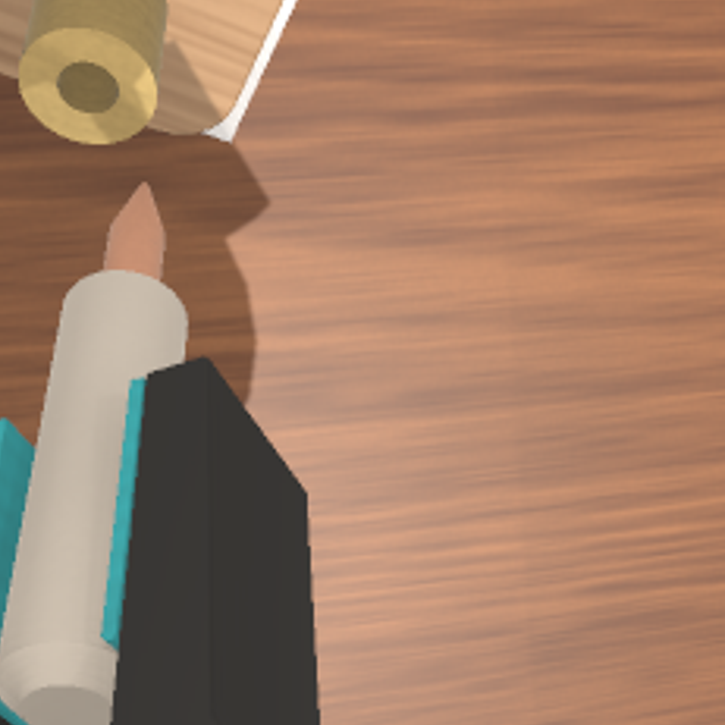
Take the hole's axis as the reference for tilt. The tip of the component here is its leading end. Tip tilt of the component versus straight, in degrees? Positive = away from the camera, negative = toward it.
+4.1°
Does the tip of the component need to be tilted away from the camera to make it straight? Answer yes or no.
no
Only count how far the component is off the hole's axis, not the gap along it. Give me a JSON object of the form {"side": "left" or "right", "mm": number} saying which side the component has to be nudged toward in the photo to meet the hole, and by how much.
{"side": "left", "mm": 6.1}
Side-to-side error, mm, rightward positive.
6.1 mm
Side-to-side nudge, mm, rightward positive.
-6.1 mm
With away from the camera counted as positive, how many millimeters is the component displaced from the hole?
7.8 mm
